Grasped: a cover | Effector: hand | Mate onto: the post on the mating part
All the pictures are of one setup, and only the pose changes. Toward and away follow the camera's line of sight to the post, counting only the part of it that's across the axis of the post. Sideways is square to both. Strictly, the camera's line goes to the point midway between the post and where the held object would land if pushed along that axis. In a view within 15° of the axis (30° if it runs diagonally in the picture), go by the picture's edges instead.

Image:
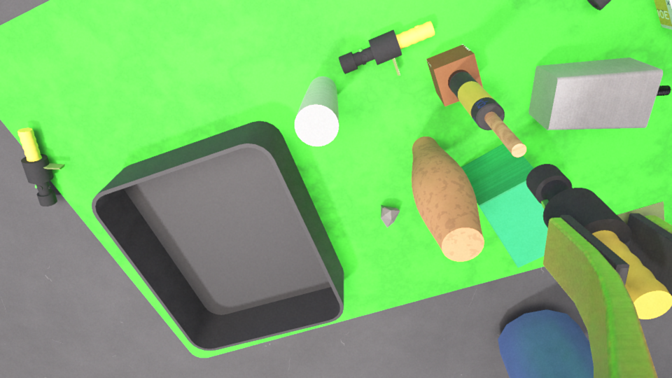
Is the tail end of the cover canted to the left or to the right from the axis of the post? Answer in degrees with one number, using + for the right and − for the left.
0
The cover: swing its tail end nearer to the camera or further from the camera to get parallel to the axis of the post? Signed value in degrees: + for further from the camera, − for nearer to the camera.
0
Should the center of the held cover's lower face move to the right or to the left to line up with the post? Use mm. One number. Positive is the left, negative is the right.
0.0
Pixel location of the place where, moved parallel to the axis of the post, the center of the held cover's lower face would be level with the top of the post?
(518, 150)

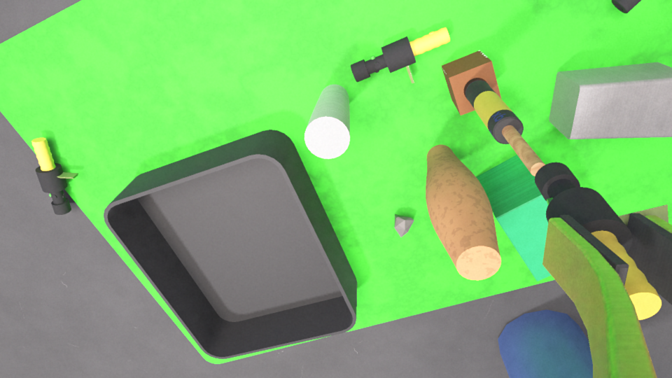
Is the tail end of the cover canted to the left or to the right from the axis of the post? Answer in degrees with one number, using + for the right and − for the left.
-3
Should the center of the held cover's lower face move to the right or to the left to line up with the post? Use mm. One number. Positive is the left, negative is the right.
1.9
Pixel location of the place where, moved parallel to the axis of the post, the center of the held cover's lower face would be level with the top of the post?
(539, 161)

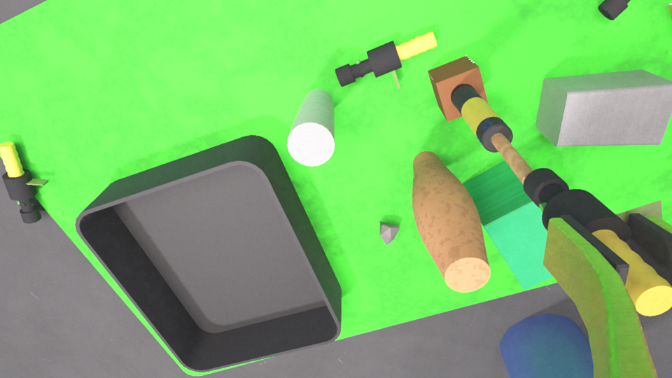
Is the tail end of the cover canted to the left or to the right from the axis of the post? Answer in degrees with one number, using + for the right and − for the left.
3
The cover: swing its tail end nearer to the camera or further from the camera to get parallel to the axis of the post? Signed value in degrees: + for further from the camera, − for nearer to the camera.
1
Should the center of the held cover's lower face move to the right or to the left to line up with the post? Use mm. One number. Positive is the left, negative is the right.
1.7
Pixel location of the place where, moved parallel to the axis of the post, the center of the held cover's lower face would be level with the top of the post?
(534, 176)

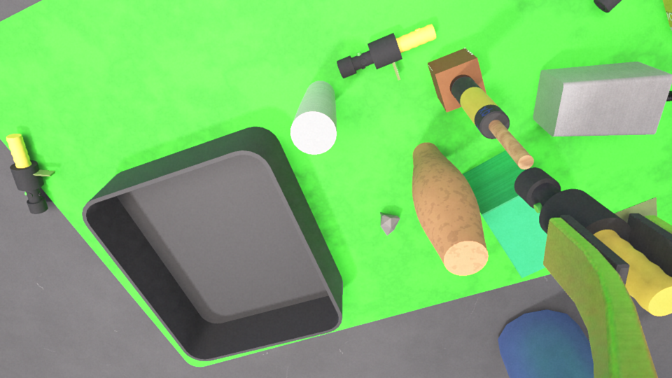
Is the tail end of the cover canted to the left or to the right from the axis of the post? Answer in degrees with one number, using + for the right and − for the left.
7
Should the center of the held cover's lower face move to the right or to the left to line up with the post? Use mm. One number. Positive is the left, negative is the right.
-2.9
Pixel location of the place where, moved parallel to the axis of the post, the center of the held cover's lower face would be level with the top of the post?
(516, 165)

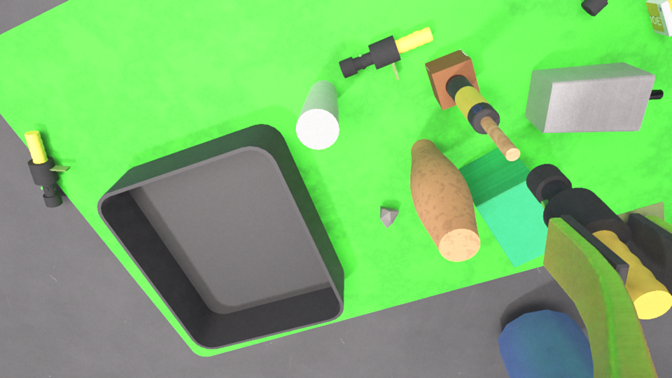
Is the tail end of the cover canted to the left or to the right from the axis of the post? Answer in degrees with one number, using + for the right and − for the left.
0
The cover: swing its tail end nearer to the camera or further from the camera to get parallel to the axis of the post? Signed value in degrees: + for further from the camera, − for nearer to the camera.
0
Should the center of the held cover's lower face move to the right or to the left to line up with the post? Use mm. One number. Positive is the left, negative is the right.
2.5
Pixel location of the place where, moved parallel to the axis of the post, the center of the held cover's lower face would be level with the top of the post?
(514, 145)

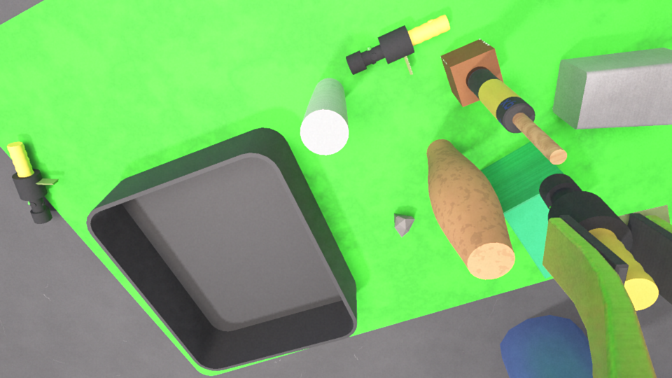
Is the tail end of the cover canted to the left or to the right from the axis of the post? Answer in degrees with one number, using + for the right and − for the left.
-2
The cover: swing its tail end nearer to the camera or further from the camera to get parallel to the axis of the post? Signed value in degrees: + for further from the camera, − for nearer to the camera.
11
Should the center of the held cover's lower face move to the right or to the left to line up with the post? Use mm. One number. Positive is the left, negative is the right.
-6.7
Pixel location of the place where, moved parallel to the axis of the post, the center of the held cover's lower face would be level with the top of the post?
(552, 183)

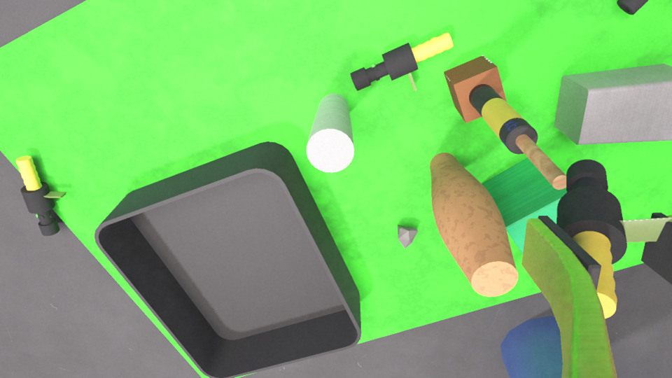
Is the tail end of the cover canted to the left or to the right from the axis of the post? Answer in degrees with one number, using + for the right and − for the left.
-19
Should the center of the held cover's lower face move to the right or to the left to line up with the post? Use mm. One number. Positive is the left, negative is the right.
6.9
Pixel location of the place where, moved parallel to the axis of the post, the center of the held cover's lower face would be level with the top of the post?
(579, 167)

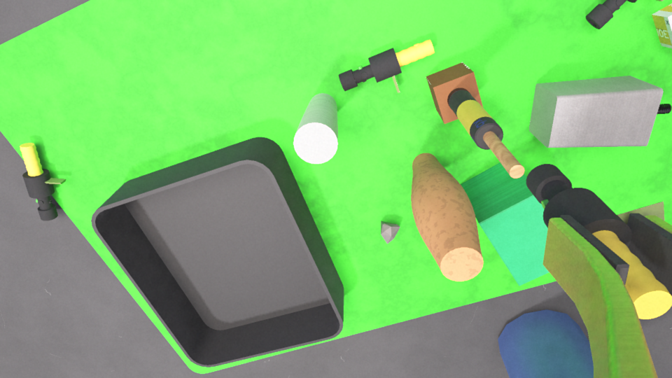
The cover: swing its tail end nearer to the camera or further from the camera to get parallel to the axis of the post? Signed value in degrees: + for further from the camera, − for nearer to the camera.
-1
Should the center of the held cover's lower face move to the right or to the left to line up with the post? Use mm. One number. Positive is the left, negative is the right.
4.9
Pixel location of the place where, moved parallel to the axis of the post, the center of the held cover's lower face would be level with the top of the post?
(523, 156)
